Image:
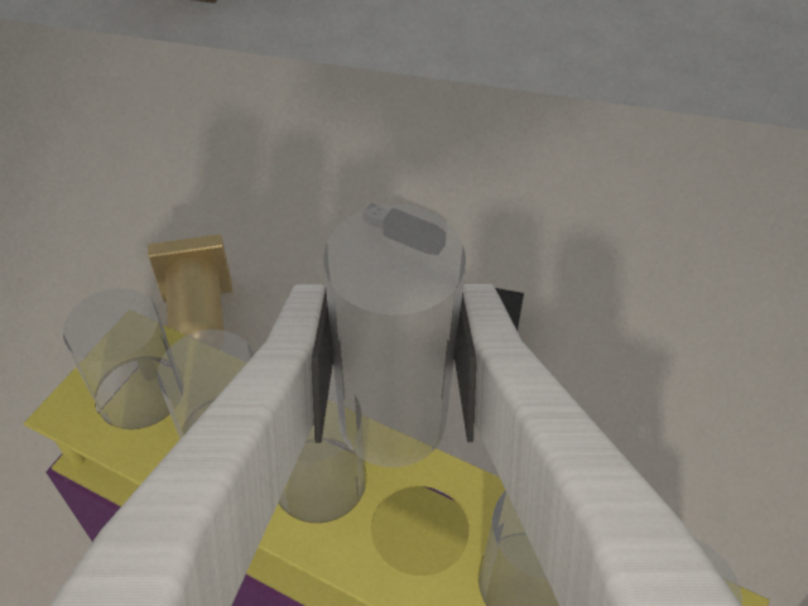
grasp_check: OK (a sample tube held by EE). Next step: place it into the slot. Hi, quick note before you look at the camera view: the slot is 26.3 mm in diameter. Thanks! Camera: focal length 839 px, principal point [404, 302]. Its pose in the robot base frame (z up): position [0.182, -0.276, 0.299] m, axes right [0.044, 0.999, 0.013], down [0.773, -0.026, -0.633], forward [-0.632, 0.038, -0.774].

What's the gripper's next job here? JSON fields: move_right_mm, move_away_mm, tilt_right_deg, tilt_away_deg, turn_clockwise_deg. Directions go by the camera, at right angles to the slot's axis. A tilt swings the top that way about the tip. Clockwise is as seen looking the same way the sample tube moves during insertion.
{"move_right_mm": 7.8, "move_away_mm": -7.1, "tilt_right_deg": 0, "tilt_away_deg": 3, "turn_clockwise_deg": 0}

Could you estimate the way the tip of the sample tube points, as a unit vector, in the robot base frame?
[-0.06, 0.00, -1.00]

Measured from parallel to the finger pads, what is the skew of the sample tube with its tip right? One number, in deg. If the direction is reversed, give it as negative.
-0.6

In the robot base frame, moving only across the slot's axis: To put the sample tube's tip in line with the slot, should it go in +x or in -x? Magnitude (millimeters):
+x, 7.7 mm

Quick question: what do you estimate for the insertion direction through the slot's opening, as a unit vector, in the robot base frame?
[0.00, 0.00, -1.00]

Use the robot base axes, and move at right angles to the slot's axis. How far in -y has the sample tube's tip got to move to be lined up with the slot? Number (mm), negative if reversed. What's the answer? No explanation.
-7.2

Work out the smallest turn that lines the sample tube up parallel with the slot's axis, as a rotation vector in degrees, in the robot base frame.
[0, -3, 0]
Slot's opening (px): [420, 527]
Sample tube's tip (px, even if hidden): [392, 419]
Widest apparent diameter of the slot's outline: 98 px
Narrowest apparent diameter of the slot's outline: 92 px
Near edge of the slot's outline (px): [419, 575]
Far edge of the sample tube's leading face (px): [394, 378]
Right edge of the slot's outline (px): [469, 529]
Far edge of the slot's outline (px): [421, 483]
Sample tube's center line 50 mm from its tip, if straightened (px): [393, 279]
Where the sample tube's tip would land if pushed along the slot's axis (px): [392, 502]
